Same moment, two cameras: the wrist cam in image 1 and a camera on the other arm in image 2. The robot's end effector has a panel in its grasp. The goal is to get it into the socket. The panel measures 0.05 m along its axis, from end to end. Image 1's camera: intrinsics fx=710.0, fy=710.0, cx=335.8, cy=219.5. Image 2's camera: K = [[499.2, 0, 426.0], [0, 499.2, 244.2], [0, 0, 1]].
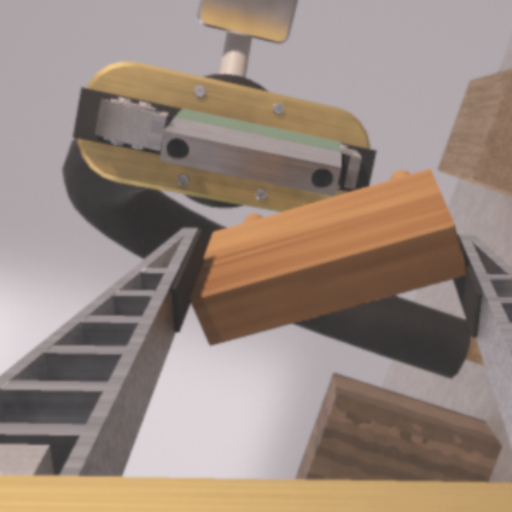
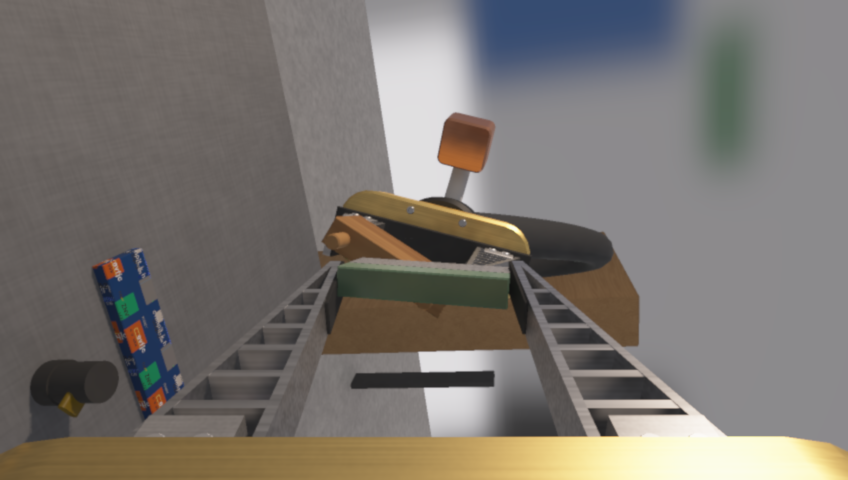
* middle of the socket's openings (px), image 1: [250, 164]
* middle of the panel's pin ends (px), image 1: [327, 201]
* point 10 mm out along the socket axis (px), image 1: [246, 175]
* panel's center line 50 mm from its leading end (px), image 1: [327, 287]
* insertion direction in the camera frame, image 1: [0.00, -0.38, 0.92]
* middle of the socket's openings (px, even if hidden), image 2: [433, 275]
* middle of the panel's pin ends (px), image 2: [377, 272]
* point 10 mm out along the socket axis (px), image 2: [437, 271]
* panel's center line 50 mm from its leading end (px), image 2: [403, 258]
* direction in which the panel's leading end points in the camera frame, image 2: [-0.15, 0.08, -0.99]
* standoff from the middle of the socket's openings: 12.1 mm
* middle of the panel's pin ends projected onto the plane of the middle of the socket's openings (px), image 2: [368, 276]
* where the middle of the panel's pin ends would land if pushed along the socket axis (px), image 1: [327, 186]
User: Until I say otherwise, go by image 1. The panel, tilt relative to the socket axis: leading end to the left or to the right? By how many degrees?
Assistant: left, 1°
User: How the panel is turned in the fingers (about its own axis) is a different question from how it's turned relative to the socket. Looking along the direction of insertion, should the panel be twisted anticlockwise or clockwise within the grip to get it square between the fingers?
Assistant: clockwise
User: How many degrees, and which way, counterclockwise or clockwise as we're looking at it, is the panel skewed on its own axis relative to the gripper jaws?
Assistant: 18 degrees counterclockwise
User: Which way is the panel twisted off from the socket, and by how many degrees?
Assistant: Counterclockwise, 29°
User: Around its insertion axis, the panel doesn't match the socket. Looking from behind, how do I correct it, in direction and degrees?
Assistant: Clockwise by 29°
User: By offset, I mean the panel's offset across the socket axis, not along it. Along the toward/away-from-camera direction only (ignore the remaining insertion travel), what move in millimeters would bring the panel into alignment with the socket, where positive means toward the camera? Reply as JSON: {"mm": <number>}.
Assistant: {"mm": 2.4}
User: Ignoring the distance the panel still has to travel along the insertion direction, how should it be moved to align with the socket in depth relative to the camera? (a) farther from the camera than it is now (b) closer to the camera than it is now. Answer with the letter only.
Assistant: b
